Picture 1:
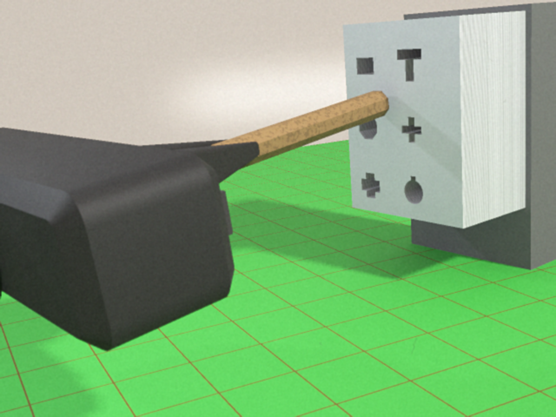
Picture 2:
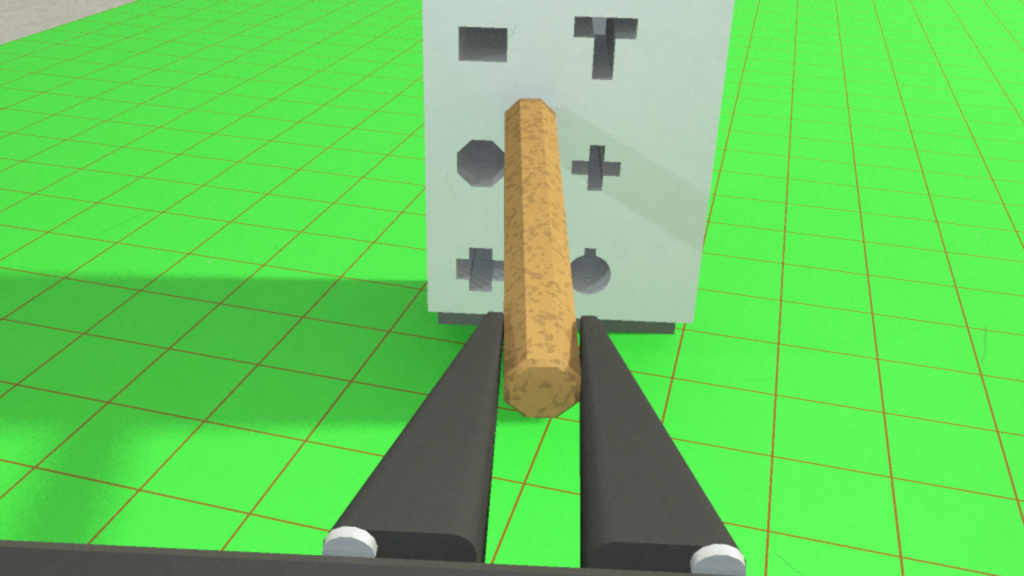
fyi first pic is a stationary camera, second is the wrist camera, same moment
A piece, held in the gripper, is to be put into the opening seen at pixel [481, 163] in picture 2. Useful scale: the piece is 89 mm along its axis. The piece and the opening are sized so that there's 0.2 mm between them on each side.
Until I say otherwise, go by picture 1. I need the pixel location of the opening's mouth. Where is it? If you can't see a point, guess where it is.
(367, 126)
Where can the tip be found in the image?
(380, 102)
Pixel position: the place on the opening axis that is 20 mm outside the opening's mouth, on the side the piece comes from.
(334, 133)
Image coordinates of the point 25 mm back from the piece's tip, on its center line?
(339, 117)
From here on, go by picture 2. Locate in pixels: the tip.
(529, 120)
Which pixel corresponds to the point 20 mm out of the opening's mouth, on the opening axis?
(474, 198)
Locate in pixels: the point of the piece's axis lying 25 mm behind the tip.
(532, 175)
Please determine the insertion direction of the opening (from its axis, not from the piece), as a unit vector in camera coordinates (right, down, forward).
[0.05, -0.47, 0.88]
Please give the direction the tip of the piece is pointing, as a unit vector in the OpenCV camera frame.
[0.00, -0.56, 0.83]
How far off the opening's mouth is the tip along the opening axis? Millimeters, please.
2.3 mm
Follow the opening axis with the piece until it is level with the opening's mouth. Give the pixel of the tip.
(529, 117)
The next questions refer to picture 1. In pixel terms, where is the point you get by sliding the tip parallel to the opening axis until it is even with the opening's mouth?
(383, 102)
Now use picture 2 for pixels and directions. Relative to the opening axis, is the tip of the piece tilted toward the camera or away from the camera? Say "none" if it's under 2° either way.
toward
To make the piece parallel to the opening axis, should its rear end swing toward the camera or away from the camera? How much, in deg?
toward, 6°
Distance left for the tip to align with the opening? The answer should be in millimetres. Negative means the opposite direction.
8.8
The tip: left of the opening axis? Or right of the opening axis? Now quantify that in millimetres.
right, 8.8 mm
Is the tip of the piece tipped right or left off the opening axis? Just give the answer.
left
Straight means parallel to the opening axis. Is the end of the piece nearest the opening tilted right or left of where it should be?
left
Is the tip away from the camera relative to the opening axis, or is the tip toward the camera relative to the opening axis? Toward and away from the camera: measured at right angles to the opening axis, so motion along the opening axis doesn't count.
toward
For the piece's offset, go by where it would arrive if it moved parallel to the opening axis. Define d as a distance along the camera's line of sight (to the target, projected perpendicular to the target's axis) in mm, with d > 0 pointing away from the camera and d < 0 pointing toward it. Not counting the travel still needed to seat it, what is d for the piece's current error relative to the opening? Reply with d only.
-12.3
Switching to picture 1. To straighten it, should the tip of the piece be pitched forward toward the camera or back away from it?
The tip should be pitched forward toward the camera.
